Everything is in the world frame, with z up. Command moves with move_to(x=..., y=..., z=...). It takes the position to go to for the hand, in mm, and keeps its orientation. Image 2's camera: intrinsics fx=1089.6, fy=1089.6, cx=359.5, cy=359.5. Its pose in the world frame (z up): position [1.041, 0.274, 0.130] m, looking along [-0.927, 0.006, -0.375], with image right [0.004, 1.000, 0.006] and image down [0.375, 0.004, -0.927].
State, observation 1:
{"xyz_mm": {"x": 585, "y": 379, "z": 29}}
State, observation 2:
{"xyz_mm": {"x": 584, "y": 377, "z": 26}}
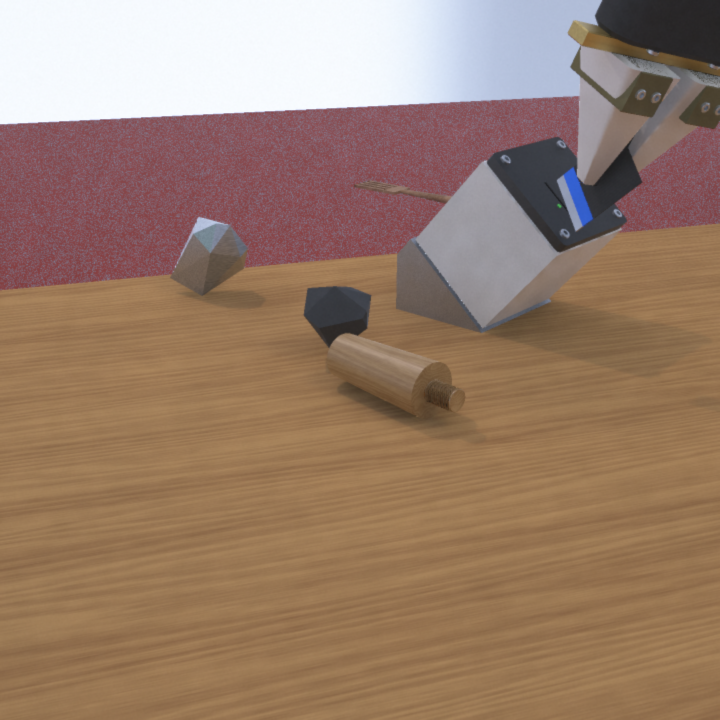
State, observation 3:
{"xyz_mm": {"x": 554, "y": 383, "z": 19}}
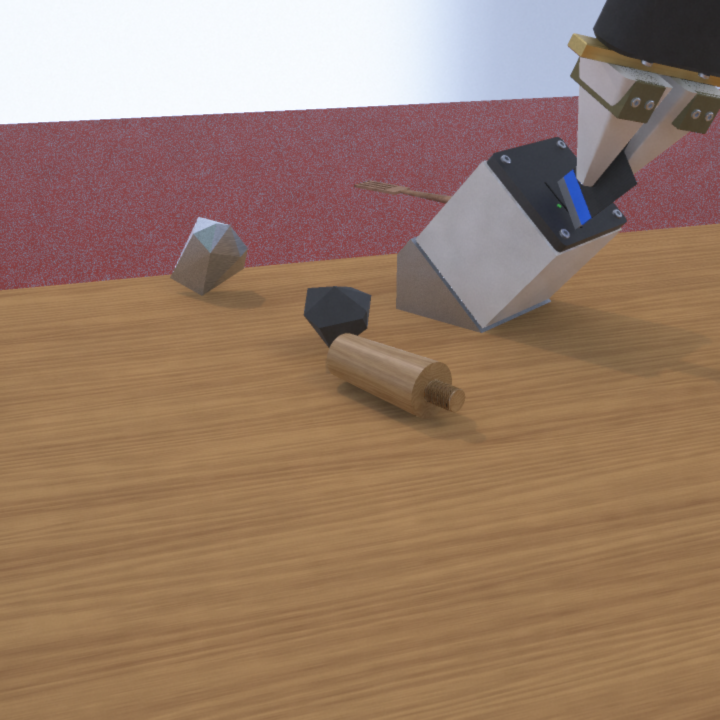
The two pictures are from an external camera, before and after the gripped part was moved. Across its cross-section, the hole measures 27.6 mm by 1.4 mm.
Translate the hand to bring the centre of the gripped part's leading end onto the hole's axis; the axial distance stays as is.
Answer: move_to(x=552, y=383, z=20)
